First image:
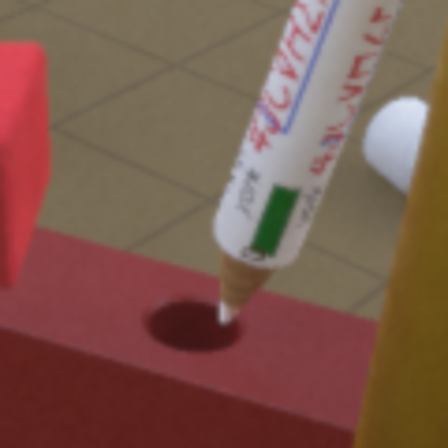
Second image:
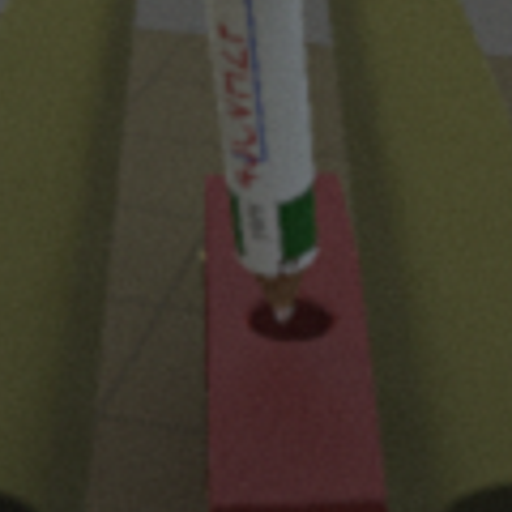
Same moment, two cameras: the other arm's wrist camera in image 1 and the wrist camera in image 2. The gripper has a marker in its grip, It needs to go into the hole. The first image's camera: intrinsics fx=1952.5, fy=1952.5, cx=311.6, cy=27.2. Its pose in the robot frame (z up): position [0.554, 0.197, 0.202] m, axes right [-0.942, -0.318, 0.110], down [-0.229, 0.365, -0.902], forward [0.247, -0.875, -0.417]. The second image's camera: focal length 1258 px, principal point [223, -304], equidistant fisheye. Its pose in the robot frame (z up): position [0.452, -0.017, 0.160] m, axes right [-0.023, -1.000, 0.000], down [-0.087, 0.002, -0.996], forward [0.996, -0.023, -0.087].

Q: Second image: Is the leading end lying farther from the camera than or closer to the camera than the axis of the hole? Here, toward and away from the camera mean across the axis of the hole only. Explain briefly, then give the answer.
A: The second image: leading end at [283, 318], hole at [290, 316]
The first image: leading end at [223, 320], hole at [194, 322]
Let g be the gap along the axis, d the offset away from the second image's camera, and s the offset to the right in the second image
s ≈ -1.1 mm
In the second image it looks -0.4 mm out along the axis: 0.84 g + 0.55 d = -0.4
In the first image it looks 4.2 mm across the axis (right is positive): -0.92 d + 0.39 s = 4.2
Solving: g = 2.8 mm, d = -5.0 mm
Answer: Closer
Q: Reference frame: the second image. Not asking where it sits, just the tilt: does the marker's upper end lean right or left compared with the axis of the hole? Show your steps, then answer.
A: Leading end at [283, 318]
50 mm back along its center line: [260, 75]
If it were straight, that would be at [289, 34]
The difference has a component of 27.3 px left
At about 7.05 px/mm, that's 27.3 / 7.05 = 3.9 mm
Its upper end leans asin(3.9 / 50) = 4° that way, so its leading end points right
Answer: Left
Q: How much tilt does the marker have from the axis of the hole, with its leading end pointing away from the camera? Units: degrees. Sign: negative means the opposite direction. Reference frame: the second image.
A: 14
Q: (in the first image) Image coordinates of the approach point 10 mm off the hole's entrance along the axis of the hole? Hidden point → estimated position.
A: [200, 263]
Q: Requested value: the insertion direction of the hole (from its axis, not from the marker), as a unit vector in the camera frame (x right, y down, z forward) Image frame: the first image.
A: [-0.11, 0.90, 0.42]
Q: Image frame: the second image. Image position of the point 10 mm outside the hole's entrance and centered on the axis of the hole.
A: [292, 266]
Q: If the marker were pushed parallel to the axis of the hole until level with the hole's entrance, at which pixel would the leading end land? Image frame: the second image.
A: [283, 332]
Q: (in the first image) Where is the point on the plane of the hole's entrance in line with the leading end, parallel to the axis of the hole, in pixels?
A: [222, 336]
